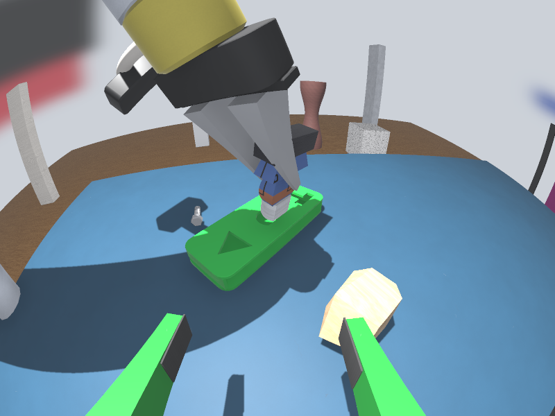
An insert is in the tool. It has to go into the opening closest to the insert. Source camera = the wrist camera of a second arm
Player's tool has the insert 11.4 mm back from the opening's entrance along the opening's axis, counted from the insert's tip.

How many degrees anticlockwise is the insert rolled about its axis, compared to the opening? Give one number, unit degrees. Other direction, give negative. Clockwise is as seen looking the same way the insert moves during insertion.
1.0
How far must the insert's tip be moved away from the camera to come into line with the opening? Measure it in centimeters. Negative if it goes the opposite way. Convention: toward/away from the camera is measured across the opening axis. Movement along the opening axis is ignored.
0.9
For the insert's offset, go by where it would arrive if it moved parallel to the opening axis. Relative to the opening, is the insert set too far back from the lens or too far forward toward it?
Too far forward toward the lens, 9 mm.
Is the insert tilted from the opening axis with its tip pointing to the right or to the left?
Left
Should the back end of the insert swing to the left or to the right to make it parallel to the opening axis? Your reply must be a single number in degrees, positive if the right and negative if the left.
-8.9
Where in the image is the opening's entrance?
(269, 216)
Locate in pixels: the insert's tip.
(274, 212)
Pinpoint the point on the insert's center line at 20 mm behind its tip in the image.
(277, 196)
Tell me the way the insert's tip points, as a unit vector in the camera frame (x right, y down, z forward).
[-0.16, 0.76, 0.63]
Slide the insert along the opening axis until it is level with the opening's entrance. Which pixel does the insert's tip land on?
(274, 221)
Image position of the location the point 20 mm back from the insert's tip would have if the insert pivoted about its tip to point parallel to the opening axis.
(274, 195)
